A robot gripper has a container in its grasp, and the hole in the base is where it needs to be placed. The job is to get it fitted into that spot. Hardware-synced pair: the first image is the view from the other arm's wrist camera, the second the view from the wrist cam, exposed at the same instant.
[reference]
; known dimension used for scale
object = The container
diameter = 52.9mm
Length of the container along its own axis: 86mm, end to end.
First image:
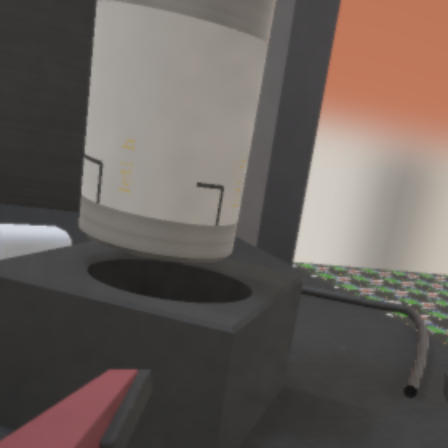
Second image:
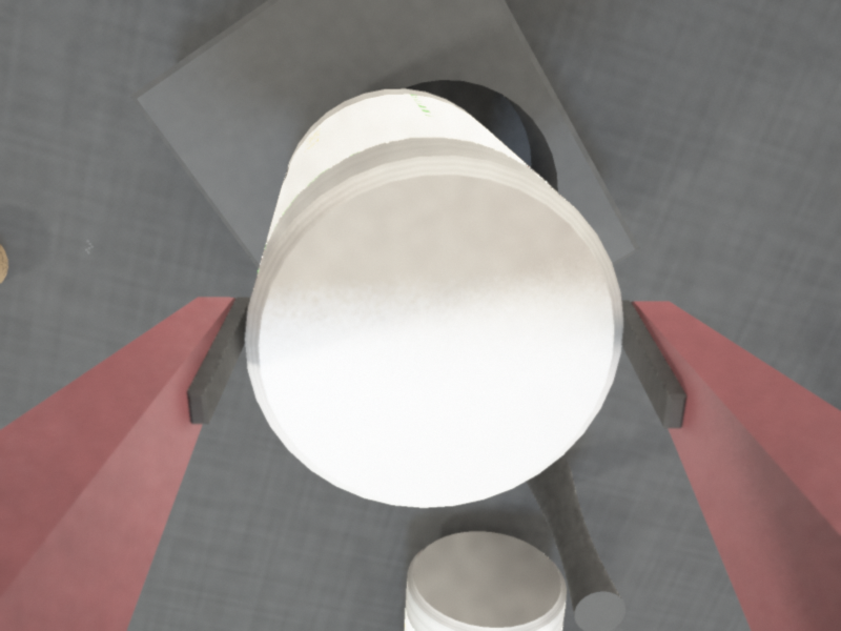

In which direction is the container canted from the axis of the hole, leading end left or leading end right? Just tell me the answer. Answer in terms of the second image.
left

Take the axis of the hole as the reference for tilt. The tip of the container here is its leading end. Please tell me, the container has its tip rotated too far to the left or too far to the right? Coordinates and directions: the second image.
Too far to the left.

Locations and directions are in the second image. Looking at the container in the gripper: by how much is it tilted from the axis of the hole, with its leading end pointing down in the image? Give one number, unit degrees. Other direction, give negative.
0

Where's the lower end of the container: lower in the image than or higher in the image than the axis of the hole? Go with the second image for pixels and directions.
higher

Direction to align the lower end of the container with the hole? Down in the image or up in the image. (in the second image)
down

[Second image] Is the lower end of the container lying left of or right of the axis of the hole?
left

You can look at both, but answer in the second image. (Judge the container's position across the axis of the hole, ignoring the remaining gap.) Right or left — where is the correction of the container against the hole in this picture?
Right
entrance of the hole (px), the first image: (171, 279)
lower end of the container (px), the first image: (157, 242)
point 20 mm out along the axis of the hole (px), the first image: (178, 221)
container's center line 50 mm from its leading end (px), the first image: (176, 89)
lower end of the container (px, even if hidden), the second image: (396, 204)
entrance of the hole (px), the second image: (444, 198)
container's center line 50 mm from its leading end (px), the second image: (416, 270)
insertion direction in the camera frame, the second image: [-0.06, -0.36, 0.93]
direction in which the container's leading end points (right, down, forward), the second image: [-0.09, -0.36, 0.93]
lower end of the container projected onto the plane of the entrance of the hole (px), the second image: (395, 195)
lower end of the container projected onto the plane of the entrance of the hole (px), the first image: (154, 270)
